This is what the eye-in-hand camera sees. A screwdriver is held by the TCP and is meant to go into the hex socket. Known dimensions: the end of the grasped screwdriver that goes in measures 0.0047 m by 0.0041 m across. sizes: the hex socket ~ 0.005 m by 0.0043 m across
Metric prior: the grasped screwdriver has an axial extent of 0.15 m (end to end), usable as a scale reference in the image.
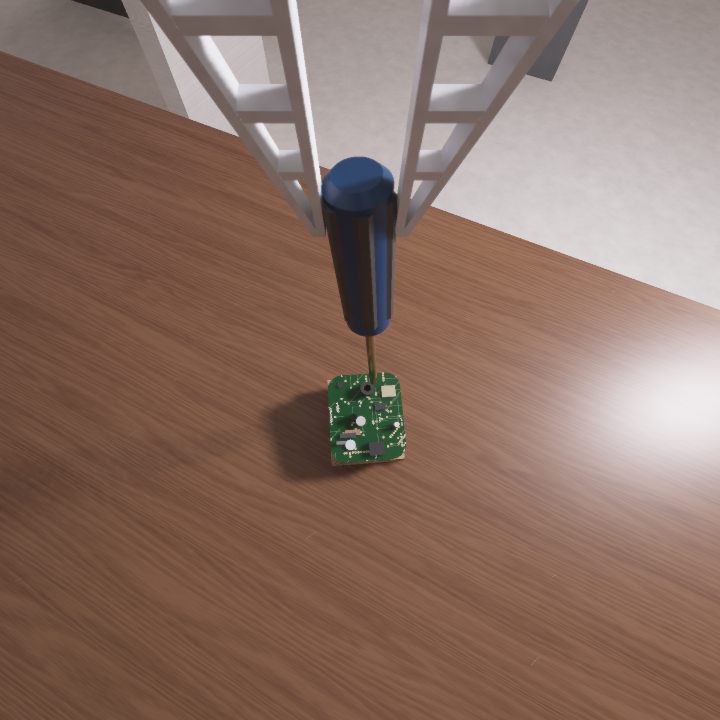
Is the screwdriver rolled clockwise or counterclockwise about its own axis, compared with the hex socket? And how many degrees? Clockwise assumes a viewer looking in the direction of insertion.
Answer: Can't tell exactly from this view: somewhere between 11° clockwise and 24° counterclockwise. A closer look or another angle would help.
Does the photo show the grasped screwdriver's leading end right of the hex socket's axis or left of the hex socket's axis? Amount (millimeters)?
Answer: right, 3.0 mm
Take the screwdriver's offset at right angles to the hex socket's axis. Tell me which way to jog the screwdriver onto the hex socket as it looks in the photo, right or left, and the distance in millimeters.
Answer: Left, 3.0 millimeters
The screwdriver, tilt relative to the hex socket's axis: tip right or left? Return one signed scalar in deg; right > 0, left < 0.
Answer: +6
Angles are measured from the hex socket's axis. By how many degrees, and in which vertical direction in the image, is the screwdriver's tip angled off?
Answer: 10° down
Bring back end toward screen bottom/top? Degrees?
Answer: Toward screen bottom, 10°
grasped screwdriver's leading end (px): x=373, y=381
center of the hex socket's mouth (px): x=367, y=388
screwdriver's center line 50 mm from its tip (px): x=370, y=346
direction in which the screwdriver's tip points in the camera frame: [0.07, 0.42, 0.90]
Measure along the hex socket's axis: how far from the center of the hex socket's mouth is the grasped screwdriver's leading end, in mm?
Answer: Can't tell exactly from nearly end-on: about 13 to 39 mm. A side view would settle it.
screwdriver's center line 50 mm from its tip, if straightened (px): x=381, y=362
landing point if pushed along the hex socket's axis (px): x=371, y=387
